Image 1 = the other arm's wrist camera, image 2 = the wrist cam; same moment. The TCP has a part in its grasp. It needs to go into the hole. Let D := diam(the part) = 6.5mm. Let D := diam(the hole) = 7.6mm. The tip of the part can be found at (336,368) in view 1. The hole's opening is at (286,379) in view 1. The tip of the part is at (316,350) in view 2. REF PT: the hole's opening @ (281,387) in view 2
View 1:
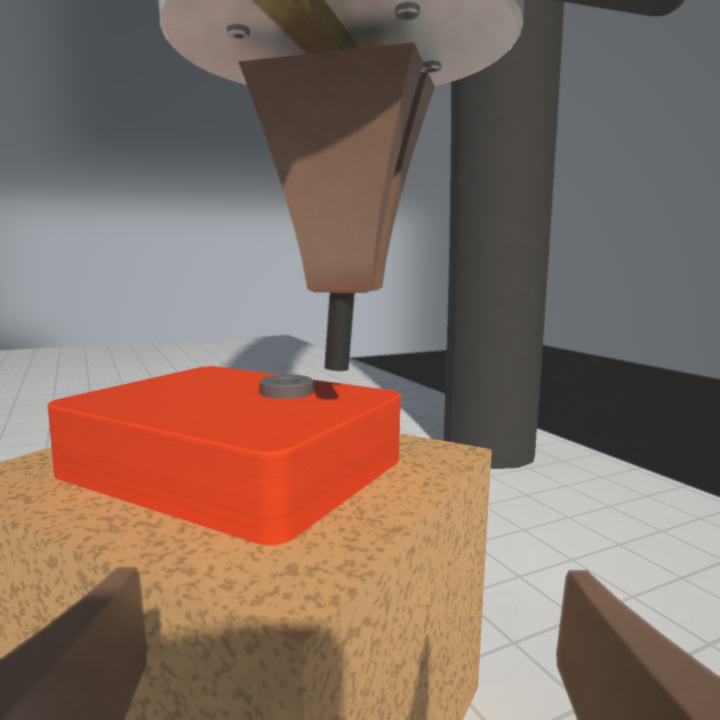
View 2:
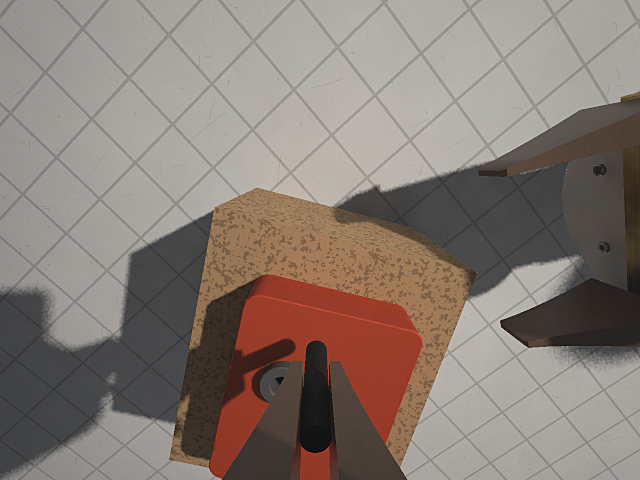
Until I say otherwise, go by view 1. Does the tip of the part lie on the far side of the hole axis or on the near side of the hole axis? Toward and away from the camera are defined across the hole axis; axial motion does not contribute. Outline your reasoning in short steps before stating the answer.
View 1: tip at (336,368), hole at (286,379)
View 2: tip at (316,350), hole at (281,387)
Let g be the gap along the axis, d the offset away from view 1's camera, and s the offset to the right in view 1
s ≈ 13.8 mm
In view 1 it looks 2.7 mm out along the axis: 0.98 g + 0.22 d - 0.01 s = 2.7
In view 2 it looks 9.0 mm across the axis (right is positive): -0.87 d - 0.49 s = 9.0
Solving: g = 7.0 mm, d = -18.1 mm
=> near side

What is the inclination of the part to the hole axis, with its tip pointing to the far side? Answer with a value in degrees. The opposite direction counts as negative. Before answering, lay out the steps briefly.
If it were straight, the part would be seen about 79° from end-on
It's seen about 78° from end-on
Its back end leans 79 - 78 = 1° to the near side, so its tip points to the far side
=> 1

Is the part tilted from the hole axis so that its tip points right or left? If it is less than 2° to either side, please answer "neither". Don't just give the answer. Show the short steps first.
Tip at (336,368)
10 mm back along its center line: (339,331)
If it were straight, that would be at (336,330)
The difference has a component of 2.7 px right
At about 3.85 px/mm, that's 2.7 / 3.85 = 0.7 mm
Its back end leans asin(0.7 / 10) = 4° that way, so its tip points left
=> left
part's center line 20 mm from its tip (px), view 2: (315,390)
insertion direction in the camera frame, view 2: [-0.01, -0.24, 0.97]
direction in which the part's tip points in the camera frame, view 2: [0.00, -0.17, 0.99]
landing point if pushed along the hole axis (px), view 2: (316,338)
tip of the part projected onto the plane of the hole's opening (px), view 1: (336,393)

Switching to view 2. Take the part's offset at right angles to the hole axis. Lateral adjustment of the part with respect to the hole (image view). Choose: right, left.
Left
